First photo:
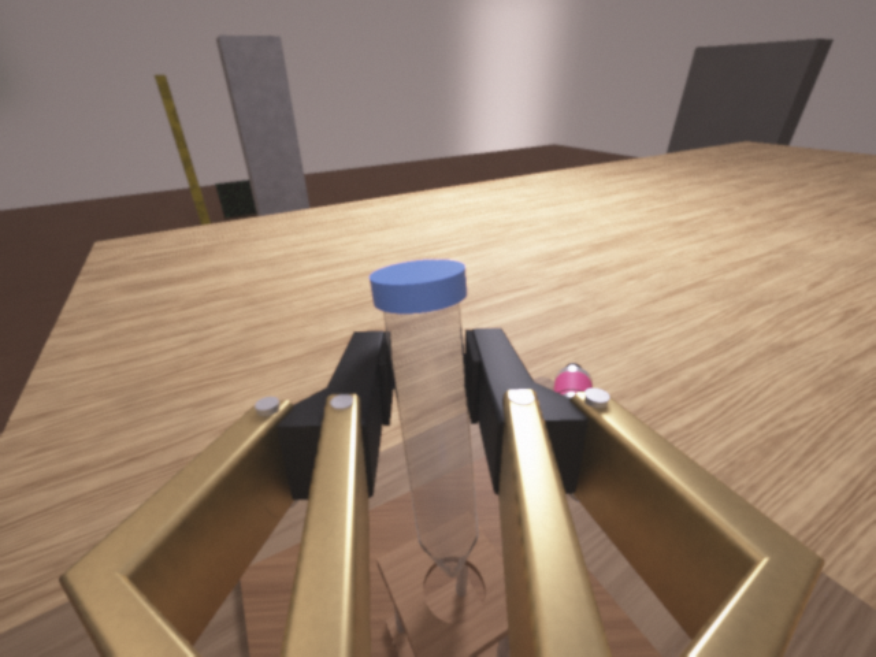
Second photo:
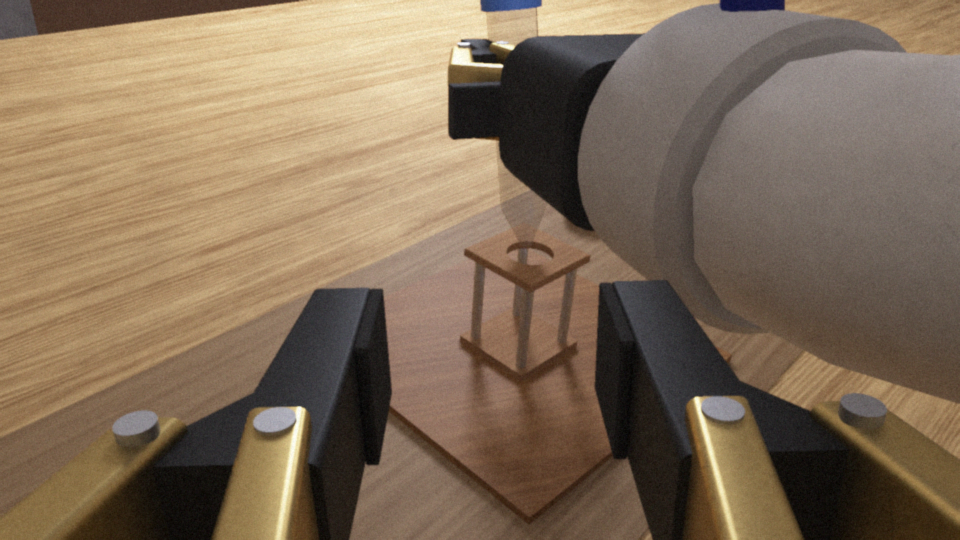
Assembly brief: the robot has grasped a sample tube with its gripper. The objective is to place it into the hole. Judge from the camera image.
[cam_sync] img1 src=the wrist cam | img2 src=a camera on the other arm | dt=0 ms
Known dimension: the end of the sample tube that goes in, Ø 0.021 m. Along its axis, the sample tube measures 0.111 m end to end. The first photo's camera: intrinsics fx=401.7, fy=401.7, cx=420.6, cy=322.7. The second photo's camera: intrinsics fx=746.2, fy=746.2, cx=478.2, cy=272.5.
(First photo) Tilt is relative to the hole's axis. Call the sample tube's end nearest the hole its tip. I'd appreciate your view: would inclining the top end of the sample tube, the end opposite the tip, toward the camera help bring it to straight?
Yes

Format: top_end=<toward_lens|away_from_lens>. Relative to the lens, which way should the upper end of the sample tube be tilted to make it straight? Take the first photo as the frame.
top_end=toward_lens

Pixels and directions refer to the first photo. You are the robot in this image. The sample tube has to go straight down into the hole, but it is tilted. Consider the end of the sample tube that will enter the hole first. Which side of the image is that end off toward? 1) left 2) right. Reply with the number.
2

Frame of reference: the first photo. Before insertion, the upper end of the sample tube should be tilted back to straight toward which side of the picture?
Right

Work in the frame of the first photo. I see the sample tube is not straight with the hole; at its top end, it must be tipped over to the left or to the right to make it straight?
It must be tipped to the right.

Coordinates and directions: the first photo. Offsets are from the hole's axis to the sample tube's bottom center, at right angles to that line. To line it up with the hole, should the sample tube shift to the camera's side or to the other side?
the camera's side

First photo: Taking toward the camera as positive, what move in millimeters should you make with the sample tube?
4.8 mm

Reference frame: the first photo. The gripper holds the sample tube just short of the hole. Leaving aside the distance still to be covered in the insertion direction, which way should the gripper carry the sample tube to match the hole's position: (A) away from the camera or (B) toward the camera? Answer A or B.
B

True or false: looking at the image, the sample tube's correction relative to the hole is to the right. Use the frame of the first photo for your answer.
True
